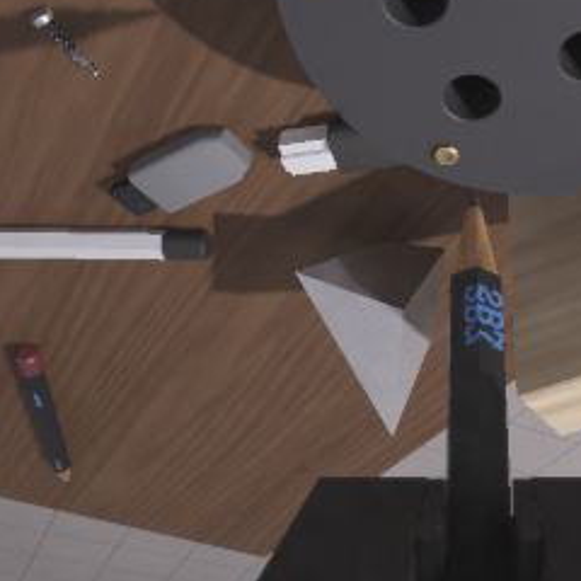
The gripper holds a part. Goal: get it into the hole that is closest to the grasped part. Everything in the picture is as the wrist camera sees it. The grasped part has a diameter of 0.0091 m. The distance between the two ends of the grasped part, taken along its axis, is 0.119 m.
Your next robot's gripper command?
It's lined up and straight, so slide it straight in.

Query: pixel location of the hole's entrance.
[471, 99]

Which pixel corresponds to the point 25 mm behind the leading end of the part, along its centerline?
[475, 303]

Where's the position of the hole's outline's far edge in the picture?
[471, 121]

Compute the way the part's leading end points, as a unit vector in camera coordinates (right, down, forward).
[-0.01, -0.73, 0.69]

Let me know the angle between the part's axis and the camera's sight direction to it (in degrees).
45

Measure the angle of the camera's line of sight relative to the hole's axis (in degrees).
38

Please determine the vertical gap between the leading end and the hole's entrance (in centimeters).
2.67

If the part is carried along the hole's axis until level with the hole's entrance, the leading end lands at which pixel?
[473, 96]

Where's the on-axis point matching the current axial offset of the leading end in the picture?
[471, 193]

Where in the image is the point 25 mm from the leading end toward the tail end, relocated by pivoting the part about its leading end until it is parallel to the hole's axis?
[474, 303]

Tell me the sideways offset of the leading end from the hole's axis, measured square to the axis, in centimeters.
0.09
